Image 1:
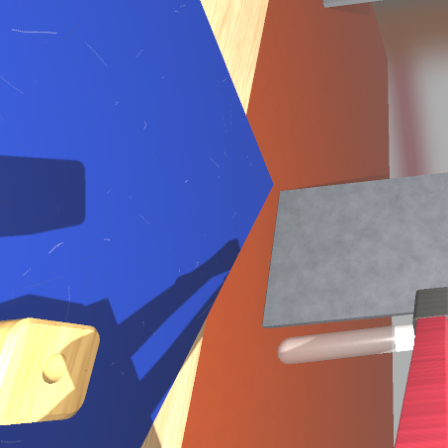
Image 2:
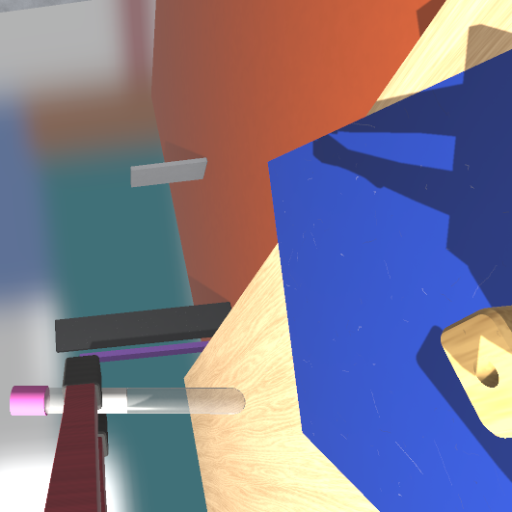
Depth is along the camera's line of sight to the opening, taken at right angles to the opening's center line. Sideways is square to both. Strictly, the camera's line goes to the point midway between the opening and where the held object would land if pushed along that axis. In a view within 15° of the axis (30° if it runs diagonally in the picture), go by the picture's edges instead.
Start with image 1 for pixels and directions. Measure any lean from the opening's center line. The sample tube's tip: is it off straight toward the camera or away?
Toward, by 5.5°.

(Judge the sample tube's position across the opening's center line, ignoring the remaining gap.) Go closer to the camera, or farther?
Farther.

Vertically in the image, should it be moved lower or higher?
Higher

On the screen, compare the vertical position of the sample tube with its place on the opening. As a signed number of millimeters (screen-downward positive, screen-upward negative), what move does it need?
-2 mm

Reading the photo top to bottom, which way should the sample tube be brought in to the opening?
Toward the top
